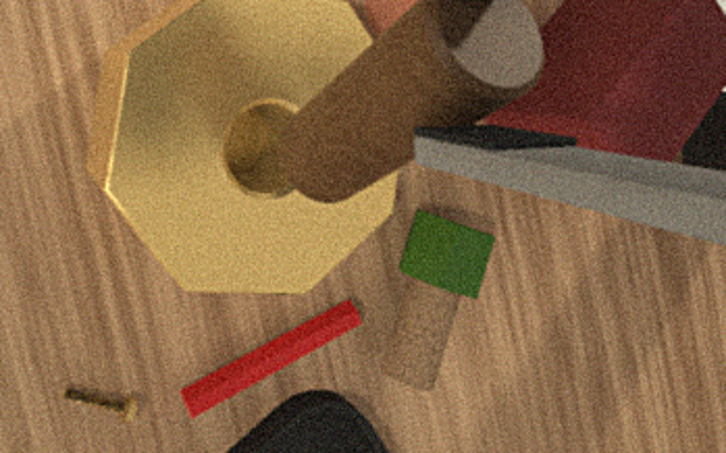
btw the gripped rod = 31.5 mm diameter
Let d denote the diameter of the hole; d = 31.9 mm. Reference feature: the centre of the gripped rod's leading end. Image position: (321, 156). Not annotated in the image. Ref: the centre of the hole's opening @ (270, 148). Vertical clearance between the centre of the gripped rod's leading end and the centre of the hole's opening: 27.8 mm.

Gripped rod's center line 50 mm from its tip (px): (398, 99)
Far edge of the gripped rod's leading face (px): (359, 167)
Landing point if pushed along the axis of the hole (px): (288, 146)
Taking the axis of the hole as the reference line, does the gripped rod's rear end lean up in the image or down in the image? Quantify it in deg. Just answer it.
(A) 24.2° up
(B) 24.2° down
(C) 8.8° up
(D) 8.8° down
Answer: A
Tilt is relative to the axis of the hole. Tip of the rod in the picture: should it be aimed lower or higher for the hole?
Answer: higher
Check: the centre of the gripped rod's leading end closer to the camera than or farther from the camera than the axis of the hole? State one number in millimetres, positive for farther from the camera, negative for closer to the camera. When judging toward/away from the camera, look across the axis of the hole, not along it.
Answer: +6.1
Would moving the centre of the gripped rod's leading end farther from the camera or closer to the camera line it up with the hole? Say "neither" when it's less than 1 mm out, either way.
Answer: Closer
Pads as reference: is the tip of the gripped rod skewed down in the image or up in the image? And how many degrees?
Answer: Down, 25.2°
